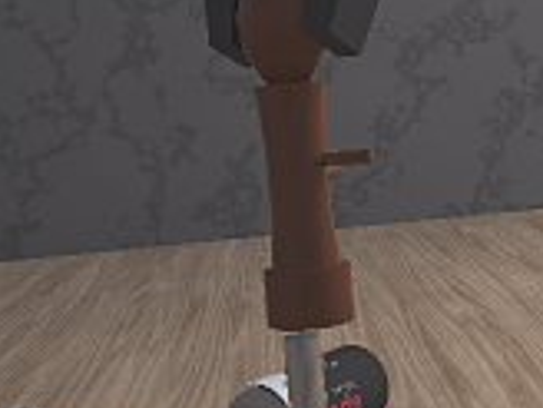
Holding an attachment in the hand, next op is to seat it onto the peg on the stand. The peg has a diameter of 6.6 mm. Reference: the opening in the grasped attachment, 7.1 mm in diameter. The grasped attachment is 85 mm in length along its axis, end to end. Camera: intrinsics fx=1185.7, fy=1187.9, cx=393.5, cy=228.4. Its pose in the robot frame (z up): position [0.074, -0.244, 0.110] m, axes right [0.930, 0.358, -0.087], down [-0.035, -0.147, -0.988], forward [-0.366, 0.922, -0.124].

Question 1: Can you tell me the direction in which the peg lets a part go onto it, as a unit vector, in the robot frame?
[0.00, 0.00, -1.00]

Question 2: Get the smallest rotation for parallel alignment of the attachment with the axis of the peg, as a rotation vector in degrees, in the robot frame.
[1, 0, 0]

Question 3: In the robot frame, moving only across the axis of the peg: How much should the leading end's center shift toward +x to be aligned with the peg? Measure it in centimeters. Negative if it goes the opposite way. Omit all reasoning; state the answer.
-0.3

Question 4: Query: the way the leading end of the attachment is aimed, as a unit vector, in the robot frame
[0.01, -0.01, -1.00]

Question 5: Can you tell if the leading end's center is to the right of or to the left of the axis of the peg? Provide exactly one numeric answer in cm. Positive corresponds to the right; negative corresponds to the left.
+0.2

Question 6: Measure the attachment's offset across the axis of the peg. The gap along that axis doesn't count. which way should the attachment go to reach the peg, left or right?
left

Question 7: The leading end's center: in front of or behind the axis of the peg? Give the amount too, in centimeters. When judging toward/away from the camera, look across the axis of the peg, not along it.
Can't tell exactly from this view: somewhere between 1.1 cm in front and 0.2 cm behind. I'd look again from closer, or from another side.
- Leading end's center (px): (311, 322)
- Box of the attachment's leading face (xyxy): [268, 313, 355, 331]
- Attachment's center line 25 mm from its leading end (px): (297, 179)
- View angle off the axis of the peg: 78°
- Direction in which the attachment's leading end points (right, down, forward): [0.09, 0.99, 0.11]
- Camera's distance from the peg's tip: 21.2 cm
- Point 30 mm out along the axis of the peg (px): (284, 167)
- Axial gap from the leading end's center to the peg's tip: 0.3 cm
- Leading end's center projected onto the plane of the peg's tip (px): (313, 337)
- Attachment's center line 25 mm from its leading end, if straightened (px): (298, 180)
